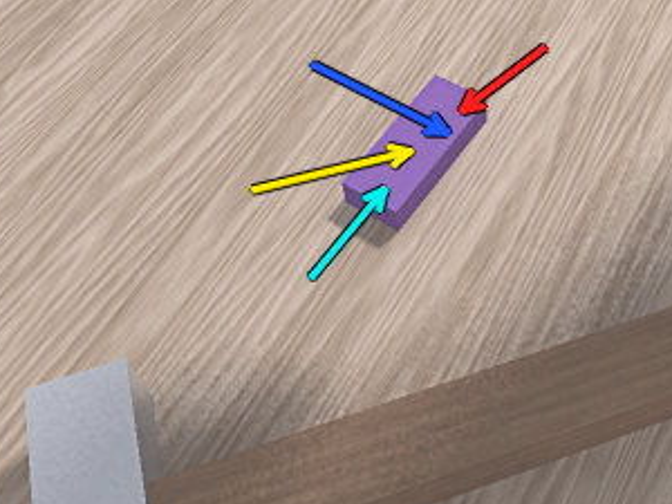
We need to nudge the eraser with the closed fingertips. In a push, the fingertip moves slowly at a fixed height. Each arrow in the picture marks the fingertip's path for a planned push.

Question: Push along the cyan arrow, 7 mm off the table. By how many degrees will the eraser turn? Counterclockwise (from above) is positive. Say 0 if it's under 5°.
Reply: 0
